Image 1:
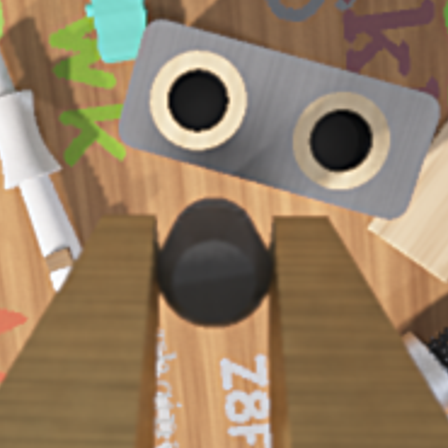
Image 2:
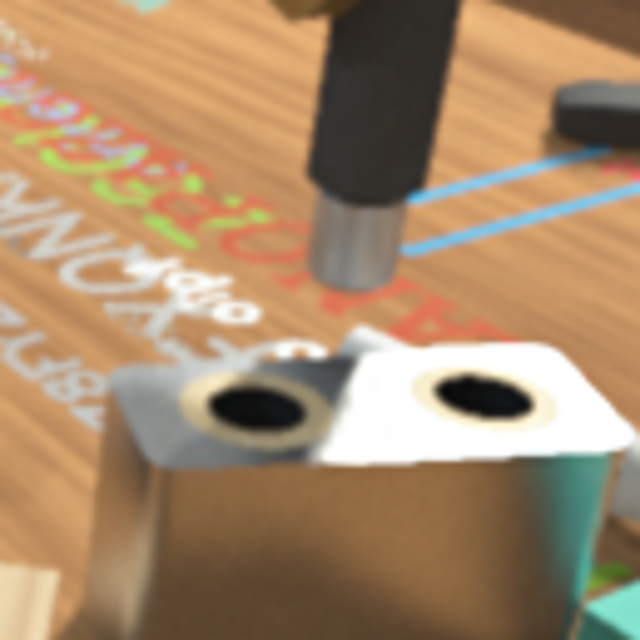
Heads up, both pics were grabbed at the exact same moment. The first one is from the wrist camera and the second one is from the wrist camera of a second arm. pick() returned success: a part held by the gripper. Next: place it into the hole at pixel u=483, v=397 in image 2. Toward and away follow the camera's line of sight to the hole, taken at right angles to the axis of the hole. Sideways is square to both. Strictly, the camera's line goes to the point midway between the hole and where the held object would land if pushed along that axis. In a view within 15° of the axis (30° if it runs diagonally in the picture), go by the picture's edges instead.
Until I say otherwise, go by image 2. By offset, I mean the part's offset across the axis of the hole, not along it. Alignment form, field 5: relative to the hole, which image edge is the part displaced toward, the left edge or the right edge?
Left edge
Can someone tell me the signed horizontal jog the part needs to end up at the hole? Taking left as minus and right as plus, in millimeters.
+18.1 mm
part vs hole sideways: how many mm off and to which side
18.1 mm, left
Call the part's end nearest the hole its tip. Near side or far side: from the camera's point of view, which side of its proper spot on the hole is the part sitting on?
Far side
